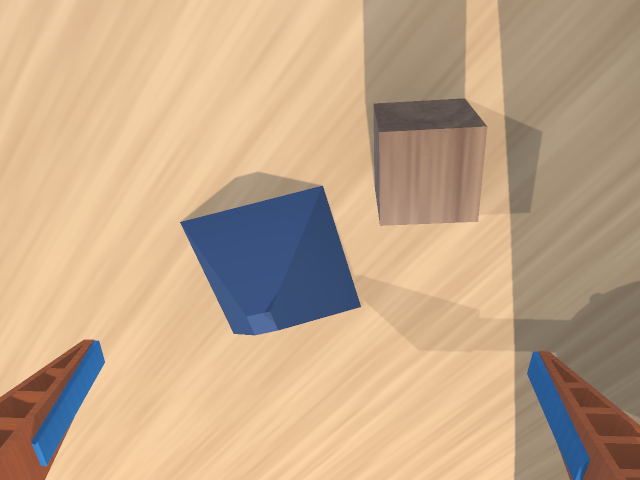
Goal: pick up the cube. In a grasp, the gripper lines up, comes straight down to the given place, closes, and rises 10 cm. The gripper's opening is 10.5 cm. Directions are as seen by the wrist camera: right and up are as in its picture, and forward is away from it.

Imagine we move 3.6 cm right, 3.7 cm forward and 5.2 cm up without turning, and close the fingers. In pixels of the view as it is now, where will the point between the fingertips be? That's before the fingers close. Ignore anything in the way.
(427, 167)

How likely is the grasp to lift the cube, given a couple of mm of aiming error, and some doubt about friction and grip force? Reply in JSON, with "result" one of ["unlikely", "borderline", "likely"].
{"result": "likely"}
